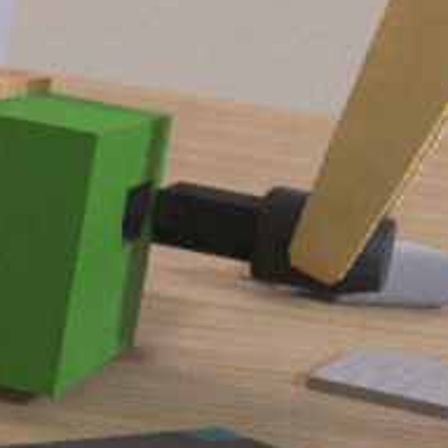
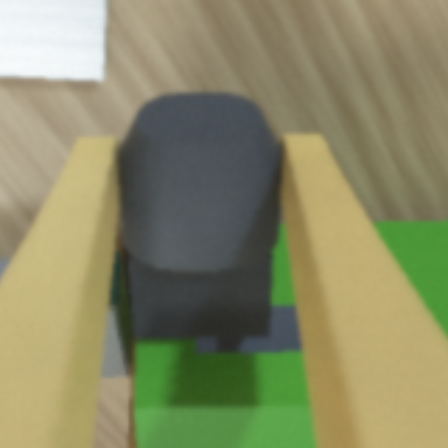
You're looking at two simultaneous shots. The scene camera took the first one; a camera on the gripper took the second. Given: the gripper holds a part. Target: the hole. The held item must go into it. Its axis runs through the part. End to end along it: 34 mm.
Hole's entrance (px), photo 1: (135, 214)
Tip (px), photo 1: (163, 212)
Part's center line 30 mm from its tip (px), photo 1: (359, 250)
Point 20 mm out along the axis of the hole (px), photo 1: (267, 240)
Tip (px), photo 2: (201, 317)
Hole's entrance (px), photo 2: (264, 328)
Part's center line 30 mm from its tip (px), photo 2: (199, 145)
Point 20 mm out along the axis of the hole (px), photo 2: (268, 222)
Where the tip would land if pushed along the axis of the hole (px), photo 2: (201, 329)
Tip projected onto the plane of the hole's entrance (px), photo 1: (146, 208)
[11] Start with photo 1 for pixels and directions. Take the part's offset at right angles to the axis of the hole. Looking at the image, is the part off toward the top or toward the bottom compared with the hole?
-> It's off toward the top of the image.
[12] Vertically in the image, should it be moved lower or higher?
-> Lower
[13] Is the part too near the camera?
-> No
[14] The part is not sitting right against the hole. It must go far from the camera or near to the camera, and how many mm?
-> Near to the camera, by 8.7 mm.
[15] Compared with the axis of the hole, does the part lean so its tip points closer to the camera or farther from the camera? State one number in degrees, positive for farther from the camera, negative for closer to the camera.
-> 0.0
